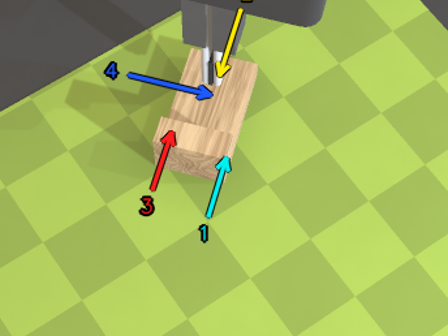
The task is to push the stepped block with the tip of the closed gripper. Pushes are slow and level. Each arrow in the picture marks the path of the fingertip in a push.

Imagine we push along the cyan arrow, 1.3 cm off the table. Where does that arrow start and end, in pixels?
From (208, 216) to (226, 158)

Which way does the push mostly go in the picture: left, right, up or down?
up

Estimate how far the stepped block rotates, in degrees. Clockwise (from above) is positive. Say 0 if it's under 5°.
-14
